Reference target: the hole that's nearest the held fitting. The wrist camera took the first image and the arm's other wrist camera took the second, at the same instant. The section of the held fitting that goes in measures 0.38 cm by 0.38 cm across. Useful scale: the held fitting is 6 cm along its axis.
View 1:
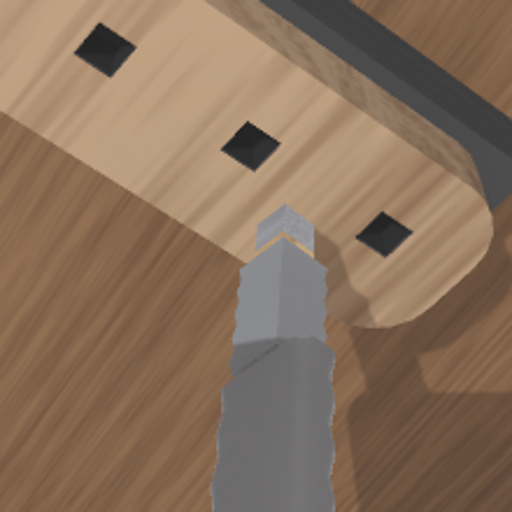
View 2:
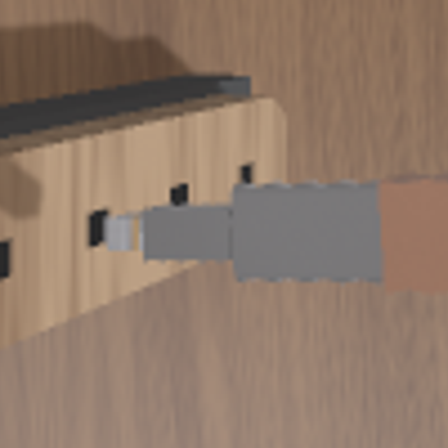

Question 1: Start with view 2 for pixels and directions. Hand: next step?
Swing the held fitting's rear end 6° down in the image, pivoting on its tip. Turn it 4° counterclockwise, as seen from its rear end. Move the held fitting 5 mm farther from the camera. Then push it straight in.
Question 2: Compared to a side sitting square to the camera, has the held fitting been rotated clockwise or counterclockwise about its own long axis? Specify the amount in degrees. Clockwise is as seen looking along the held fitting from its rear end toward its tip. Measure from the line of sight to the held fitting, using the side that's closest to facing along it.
Unclear from this view: somewhere between 38° clockwise and 17° counterclockwise. I'd look again from closer, or from another side.
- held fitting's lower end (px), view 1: (285, 223)
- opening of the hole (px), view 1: (250, 146)
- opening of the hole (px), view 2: (98, 227)
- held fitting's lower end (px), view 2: (115, 232)
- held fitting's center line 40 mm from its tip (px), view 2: (427, 231)
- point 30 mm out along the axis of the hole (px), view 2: (311, 254)
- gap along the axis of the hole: 7 mm
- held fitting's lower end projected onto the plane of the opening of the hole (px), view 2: (71, 226)
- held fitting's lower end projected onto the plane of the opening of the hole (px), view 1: (283, 182)
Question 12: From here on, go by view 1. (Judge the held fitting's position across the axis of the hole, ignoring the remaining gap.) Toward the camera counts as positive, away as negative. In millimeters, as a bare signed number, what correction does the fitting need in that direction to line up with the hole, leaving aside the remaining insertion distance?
4
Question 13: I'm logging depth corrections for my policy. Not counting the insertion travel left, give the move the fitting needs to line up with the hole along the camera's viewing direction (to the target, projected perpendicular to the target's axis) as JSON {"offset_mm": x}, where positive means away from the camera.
{"offset_mm": -4}
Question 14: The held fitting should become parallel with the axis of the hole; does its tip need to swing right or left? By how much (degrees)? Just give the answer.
left, 4°
